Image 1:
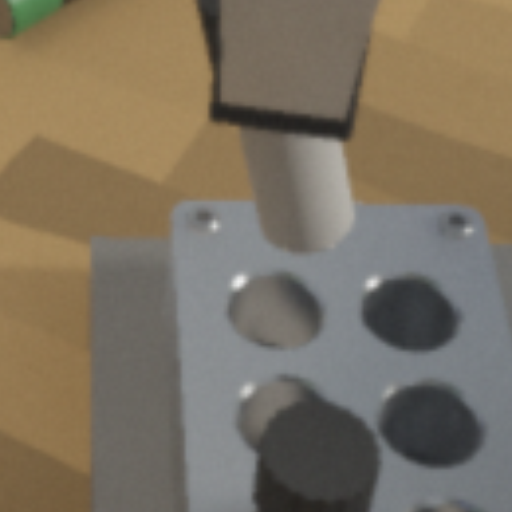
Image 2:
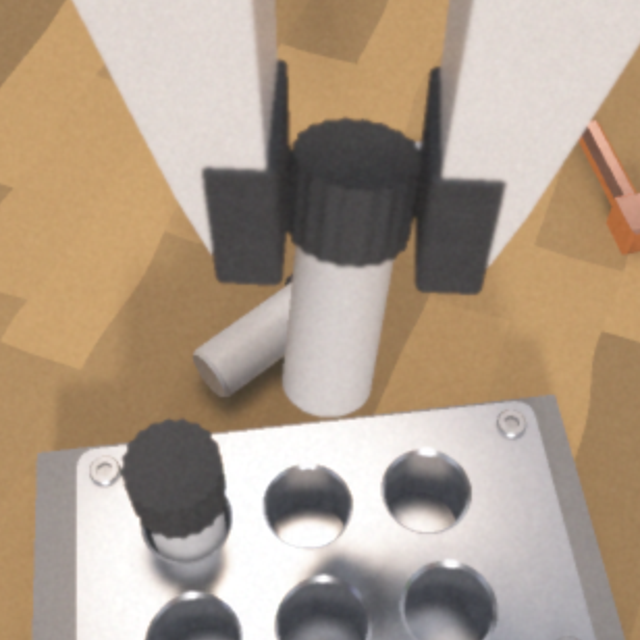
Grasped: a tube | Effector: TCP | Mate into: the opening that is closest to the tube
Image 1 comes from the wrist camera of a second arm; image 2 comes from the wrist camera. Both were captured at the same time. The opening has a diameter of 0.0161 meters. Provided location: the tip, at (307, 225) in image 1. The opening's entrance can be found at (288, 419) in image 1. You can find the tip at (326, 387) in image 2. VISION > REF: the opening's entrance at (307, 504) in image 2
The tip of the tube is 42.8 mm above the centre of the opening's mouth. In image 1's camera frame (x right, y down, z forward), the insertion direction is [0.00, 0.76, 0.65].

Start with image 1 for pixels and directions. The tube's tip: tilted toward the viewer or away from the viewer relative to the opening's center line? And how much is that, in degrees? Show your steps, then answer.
Tip at (307, 225)
10 mm back along its center line: (297, 173)
If it were straight, that would be at (315, 177)
The difference has a component of 3.1 px away from the viewer
At about 4.95 px/mm, that's 3.1 / 4.95 = 0.6 mm
Its back end leans asin(0.6 / 10) = 3° that way, so its tip points toward the viewer
Answer: toward, 3 degrees

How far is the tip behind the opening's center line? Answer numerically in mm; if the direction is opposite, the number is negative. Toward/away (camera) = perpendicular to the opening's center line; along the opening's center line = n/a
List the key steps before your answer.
Image 1: tip at (307, 225), opening at (288, 419)
Image 2: tip at (326, 387), opening at (307, 504)
Let g be the gap along the axis, d the offset away from image 1's camera, and s the offset to the right in image 1
s ≈ -1.9 mm
In image 1 it looks 28.1 mm out along the axis: 0.6 g + 0.8 d = 28.1
In image 2 it looks 3.2 mm across the axis (right is positive): 0.99 d - 0.12 s = 3.2
Solving: g = 42.8 mm, d = 3.0 mm
Answer: 3.0
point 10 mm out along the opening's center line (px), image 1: (294, 381)
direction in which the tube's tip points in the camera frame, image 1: [0.24, 0.81, 0.54]
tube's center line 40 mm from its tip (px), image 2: (355, 175)
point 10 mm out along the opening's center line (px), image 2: (307, 483)
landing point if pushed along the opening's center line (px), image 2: (324, 496)
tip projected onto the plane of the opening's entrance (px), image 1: (278, 402)

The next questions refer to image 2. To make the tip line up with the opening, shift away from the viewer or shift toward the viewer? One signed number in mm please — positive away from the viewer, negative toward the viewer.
-1.6

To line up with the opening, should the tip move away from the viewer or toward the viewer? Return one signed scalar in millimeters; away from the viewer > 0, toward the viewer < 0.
-1.6
